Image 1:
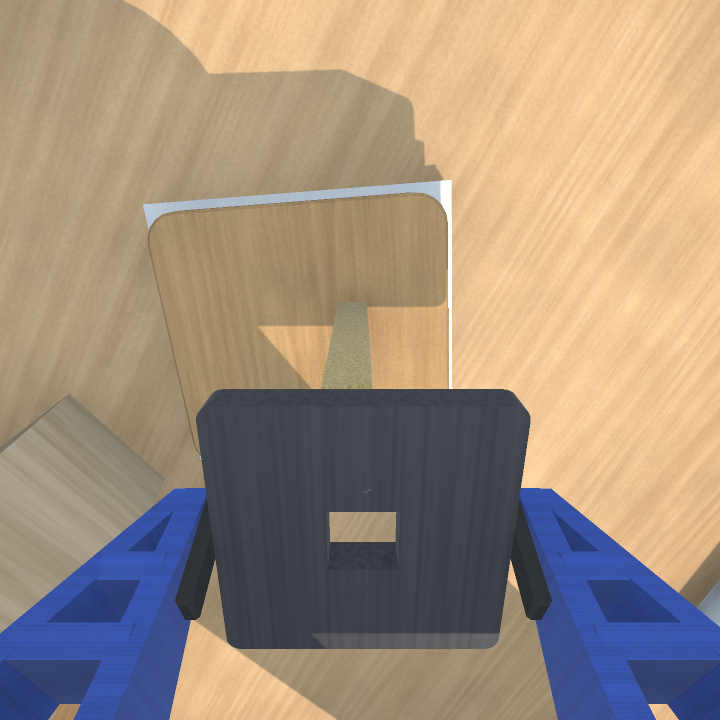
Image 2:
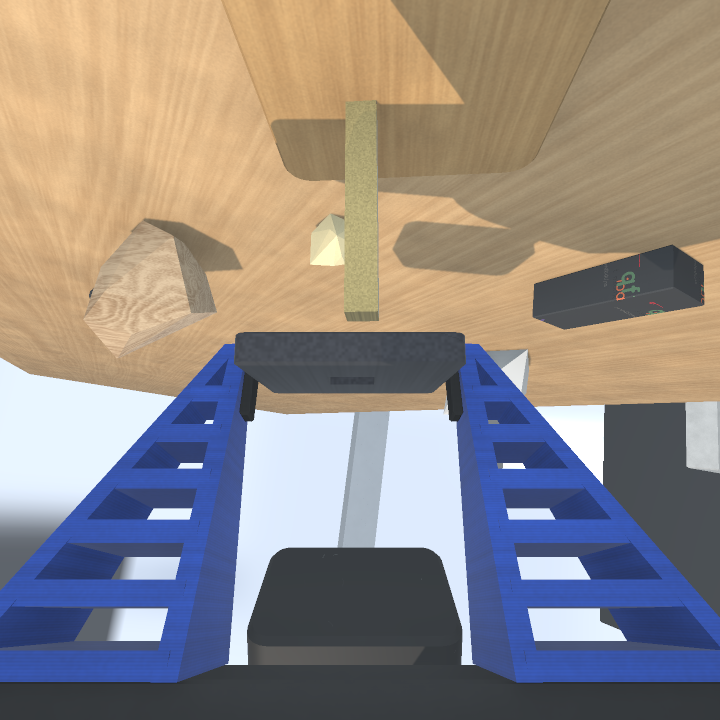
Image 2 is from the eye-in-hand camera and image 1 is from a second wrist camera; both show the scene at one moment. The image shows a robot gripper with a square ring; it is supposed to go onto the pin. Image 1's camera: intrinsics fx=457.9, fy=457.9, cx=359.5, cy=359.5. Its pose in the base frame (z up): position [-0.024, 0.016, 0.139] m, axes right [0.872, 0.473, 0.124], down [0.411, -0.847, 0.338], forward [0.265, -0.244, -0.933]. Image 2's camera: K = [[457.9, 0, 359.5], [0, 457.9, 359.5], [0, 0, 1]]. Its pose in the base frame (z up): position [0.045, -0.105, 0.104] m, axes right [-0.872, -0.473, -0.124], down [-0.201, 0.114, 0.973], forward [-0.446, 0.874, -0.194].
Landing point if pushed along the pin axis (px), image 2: (352, 301)
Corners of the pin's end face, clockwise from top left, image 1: (321, 387), (371, 383), (374, 428), (326, 431)
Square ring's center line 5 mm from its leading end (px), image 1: (363, 540)

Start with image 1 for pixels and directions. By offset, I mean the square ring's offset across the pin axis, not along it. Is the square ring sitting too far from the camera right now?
Yes
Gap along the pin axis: 12 mm
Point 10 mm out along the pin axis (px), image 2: (362, 356)
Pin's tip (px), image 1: (348, 408)

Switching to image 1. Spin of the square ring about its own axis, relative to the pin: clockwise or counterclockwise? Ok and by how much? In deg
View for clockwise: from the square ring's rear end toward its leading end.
Clockwise, 4°

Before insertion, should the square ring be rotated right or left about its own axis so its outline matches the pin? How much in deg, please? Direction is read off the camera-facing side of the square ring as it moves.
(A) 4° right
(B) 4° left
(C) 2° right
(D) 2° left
B
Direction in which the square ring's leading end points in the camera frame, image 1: [0.00, -0.35, 0.94]
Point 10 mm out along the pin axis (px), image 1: (346, 440)
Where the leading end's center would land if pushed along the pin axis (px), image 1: (362, 466)
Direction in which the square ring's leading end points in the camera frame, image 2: [0.00, -0.98, 0.21]
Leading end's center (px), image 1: (362, 515)
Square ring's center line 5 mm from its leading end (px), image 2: (351, 379)
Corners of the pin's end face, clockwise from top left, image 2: (343, 311), (377, 311), (379, 321), (347, 321)
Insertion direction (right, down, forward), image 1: [0.00, -0.35, 0.94]

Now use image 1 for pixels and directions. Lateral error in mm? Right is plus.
2 mm
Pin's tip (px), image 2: (362, 316)
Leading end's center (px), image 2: (351, 356)
